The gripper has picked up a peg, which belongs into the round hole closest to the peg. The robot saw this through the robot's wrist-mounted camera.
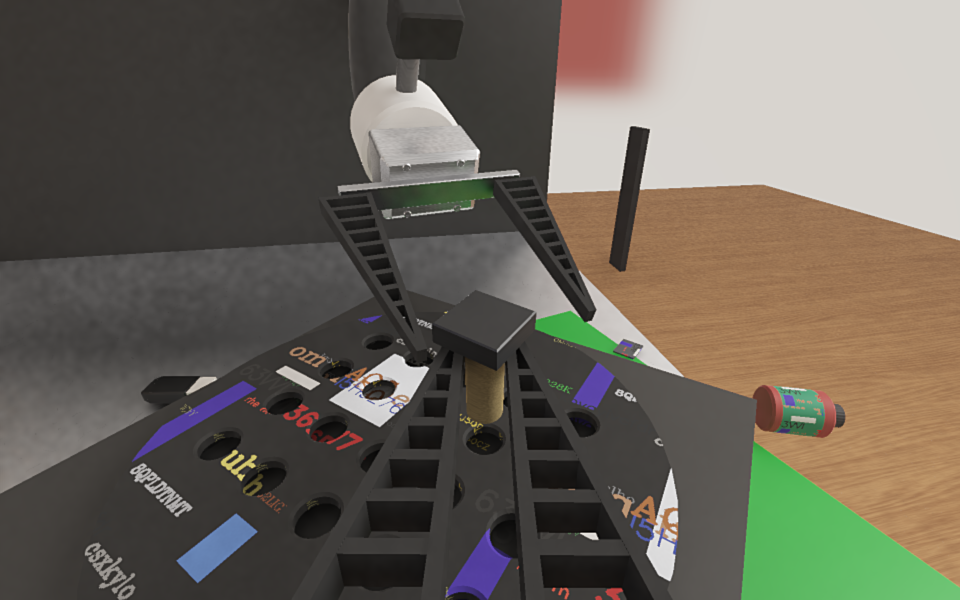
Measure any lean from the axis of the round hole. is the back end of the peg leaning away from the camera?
no

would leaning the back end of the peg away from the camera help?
yes

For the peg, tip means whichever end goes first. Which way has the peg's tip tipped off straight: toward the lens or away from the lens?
Away from the lens, by 6°.

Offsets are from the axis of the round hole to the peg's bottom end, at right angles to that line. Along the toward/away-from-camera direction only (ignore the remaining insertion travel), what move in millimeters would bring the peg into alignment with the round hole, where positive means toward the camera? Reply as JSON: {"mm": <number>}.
{"mm": -0.9}

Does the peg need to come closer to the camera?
No.

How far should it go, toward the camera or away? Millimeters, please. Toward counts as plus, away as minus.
-0.9 mm
